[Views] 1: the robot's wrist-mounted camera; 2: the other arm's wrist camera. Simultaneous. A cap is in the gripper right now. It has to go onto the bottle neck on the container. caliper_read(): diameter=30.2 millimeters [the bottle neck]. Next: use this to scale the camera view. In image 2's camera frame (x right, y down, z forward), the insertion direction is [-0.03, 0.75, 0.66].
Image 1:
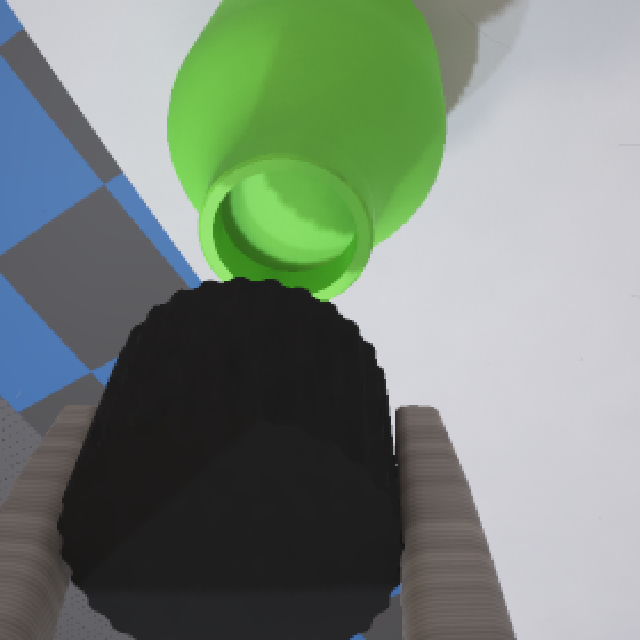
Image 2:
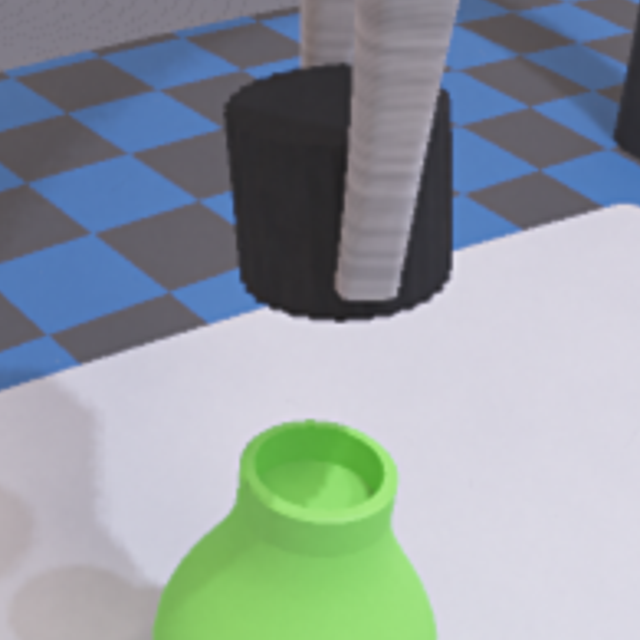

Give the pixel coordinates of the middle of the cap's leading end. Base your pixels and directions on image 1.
(249, 402)
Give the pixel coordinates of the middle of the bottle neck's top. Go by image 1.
(284, 236)
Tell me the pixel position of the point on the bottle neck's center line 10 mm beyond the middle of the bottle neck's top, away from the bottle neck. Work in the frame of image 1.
(278, 267)
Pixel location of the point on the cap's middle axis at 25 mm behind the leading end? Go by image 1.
(233, 526)
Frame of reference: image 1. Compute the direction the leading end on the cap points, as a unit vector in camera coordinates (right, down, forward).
[-0.04, -0.40, 0.92]
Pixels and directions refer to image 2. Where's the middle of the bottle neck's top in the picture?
(319, 466)
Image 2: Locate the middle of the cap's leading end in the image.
(346, 268)
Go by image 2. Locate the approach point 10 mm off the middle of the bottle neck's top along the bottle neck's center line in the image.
(325, 424)
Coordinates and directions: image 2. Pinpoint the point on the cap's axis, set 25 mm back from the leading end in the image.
(338, 130)
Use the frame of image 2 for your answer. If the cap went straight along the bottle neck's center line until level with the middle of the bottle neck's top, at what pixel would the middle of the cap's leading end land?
(320, 468)
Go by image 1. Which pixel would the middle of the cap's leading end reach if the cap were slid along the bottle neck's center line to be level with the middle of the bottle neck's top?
(282, 236)
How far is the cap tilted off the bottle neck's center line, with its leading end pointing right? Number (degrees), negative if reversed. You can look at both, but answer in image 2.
9
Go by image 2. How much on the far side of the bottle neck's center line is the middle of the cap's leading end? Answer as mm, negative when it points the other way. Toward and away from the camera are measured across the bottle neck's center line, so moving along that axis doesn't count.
-0.4
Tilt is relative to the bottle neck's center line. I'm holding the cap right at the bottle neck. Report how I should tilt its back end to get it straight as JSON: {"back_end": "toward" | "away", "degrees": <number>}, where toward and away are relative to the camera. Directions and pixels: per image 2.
{"back_end": "toward", "degrees": 2}
